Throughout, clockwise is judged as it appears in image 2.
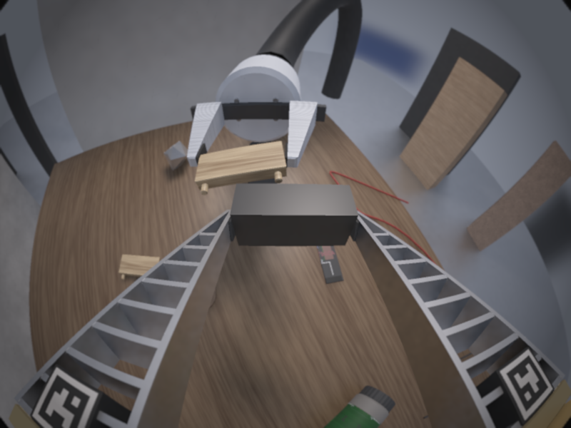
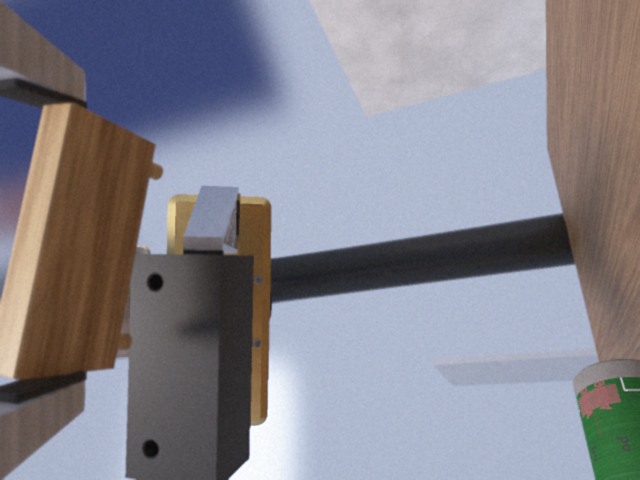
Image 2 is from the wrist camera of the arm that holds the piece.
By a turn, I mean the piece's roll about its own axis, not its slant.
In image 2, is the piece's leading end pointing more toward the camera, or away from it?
away

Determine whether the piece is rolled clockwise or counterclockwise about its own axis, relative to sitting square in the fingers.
clockwise

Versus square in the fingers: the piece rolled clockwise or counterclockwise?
clockwise
